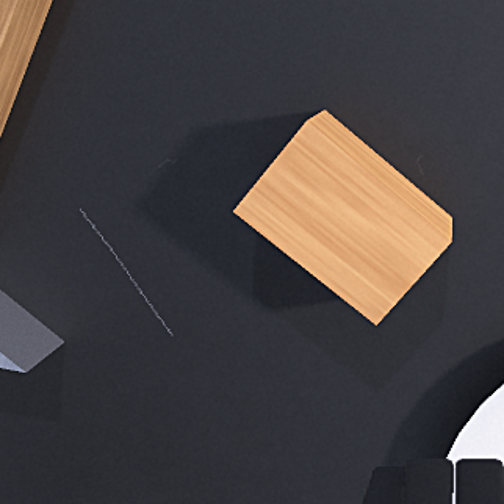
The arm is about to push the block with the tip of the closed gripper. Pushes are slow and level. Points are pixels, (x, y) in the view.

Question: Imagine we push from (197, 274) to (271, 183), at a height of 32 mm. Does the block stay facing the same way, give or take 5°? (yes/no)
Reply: no
